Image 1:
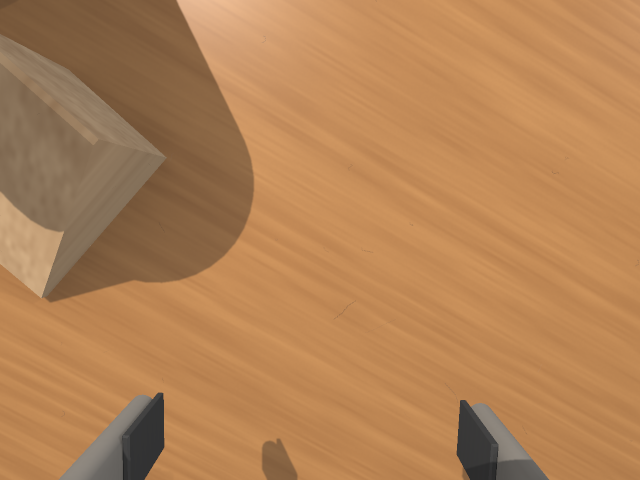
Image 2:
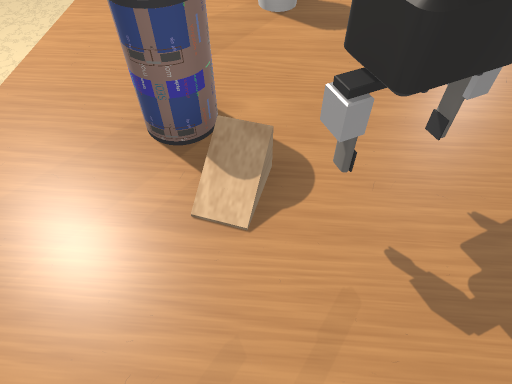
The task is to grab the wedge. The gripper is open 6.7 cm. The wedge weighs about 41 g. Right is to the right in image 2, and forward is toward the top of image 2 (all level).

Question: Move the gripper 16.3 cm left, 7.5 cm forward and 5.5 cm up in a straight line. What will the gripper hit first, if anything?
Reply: The can
